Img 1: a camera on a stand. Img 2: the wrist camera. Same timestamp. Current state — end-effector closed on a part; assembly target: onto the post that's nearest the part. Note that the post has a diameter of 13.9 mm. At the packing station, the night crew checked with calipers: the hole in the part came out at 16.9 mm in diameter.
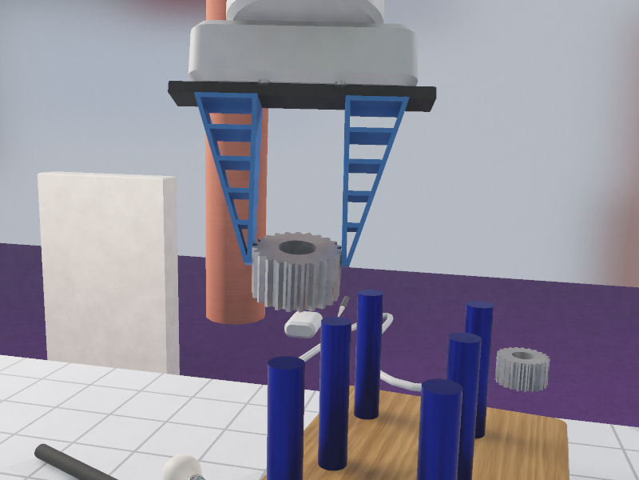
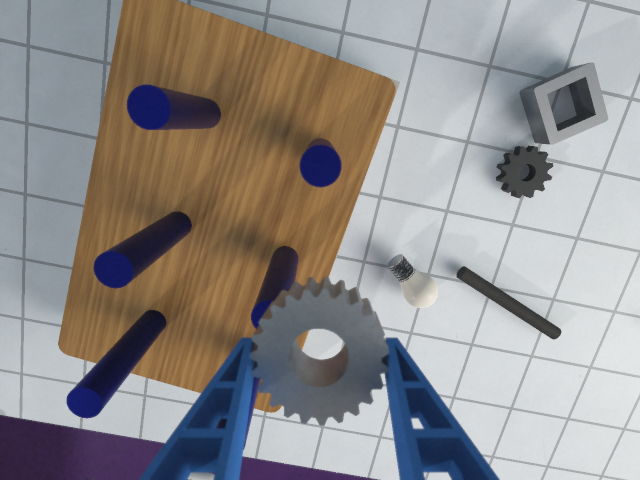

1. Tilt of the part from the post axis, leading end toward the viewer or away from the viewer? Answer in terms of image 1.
away

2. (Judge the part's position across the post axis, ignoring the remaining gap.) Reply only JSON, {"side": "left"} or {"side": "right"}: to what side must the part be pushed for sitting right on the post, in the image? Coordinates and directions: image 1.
{"side": "right"}

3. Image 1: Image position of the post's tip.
(336, 321)

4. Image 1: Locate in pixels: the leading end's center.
(295, 292)

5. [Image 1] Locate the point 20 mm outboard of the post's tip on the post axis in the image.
(337, 278)

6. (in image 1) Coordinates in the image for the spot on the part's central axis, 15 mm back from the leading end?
(296, 261)

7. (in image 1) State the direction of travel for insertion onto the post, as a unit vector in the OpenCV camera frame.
[-0.02, 0.98, 0.17]

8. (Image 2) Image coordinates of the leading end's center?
(321, 334)

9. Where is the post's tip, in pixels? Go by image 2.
(269, 317)

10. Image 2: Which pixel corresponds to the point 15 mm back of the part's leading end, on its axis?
(319, 350)

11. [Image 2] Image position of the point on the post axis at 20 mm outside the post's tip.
(262, 346)

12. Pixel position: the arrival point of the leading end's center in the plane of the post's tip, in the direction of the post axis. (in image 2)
(321, 317)

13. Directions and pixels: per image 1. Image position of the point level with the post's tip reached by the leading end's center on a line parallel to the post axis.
(295, 320)
